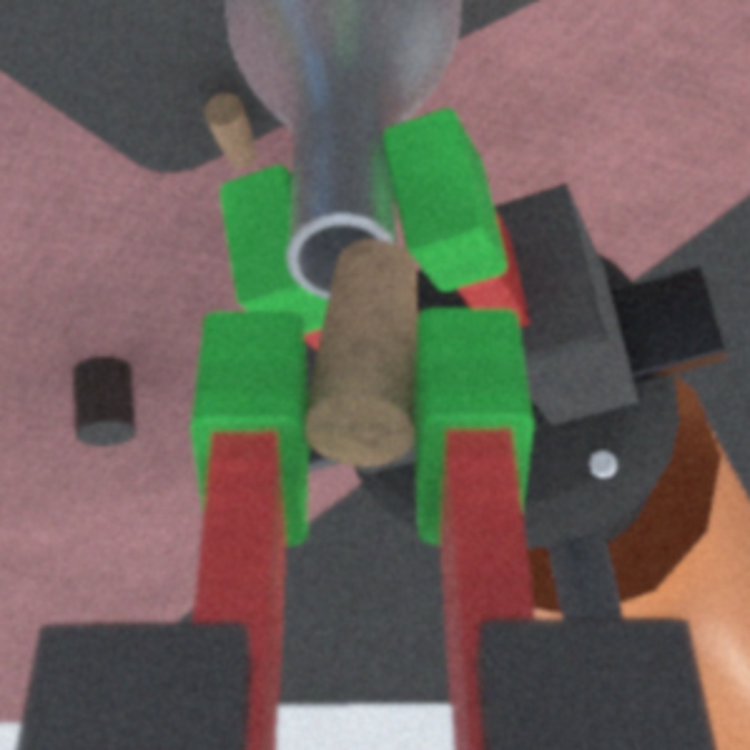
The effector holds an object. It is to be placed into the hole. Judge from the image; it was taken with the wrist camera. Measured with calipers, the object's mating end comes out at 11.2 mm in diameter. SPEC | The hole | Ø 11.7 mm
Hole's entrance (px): x=342, y=260
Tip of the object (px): x=376, y=268
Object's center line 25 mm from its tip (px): x=359, y=429
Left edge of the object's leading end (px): x=336, y=266
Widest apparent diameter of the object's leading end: 80 px
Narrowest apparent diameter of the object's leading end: 57 px
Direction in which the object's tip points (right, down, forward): [0.09, -0.75, 0.65]
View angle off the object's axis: 43.9°
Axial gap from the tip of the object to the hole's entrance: 10.0 mm
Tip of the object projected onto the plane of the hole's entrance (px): x=375, y=217
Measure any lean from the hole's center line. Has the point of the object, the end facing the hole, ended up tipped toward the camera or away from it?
Toward the camera
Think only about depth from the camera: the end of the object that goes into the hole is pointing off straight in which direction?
Toward the camera
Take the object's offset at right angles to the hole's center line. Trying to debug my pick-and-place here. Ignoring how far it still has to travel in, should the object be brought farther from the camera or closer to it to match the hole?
Farther
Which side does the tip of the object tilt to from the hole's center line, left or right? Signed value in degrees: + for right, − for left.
5.2
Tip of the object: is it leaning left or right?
Right.
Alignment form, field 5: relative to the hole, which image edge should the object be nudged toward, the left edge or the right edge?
Left edge
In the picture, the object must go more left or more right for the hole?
More left
